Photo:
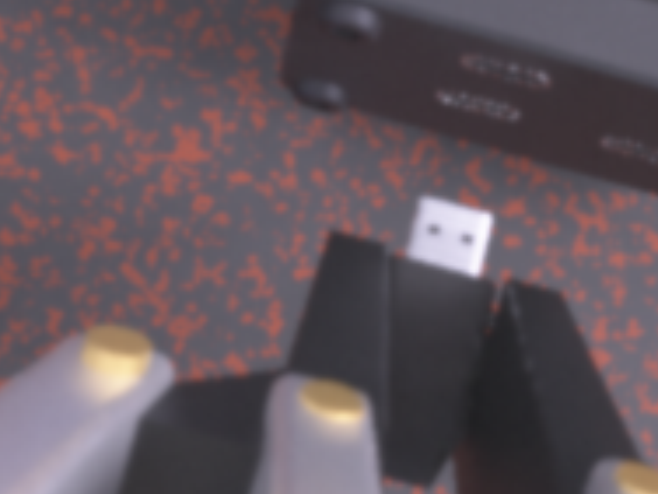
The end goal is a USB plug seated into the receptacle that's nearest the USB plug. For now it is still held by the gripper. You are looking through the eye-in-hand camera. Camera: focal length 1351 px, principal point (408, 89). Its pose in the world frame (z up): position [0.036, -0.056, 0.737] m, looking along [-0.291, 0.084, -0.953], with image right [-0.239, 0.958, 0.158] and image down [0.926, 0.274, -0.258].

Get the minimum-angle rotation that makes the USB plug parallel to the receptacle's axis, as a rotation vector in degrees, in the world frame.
[0, 0, 0]
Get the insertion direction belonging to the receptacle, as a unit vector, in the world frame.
[-1.00, 0.00, 0.00]
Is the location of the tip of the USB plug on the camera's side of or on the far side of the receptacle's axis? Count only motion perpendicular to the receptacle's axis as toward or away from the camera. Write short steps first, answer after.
Tip at (455, 206), receptacle at (478, 104)
Gap along the axis ≈ 12.6 mm
Pushed straight in, it lands at (481, 97)
Its miss has a component of 7.8 px towards the camera
Scale that way ≈ 2.66 px/mm
Offset = 7.8 / 2.66 = 2.9 mm
Answer: Camera's side
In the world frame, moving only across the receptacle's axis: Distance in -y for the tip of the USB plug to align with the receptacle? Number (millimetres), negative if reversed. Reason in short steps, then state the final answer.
Move right ≈ -0.2 mm, along [0.00, 0.99, 0.14]
Move away from the camera ≈ 2.9 mm, along [0.00, 0.14, -0.99]
y: -0.2 × 0.99 + 2.9 × 0.14 = 0.2 mm
Answer: -0.2
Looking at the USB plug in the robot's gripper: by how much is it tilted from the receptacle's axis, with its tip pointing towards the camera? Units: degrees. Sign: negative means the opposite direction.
0
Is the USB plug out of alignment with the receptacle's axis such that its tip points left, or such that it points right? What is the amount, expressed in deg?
0 degrees
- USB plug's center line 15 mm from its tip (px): (422, 343)
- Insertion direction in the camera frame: [0.24, -0.93, 0.29]
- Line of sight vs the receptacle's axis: 73 degrees
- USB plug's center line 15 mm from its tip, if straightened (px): (422, 343)
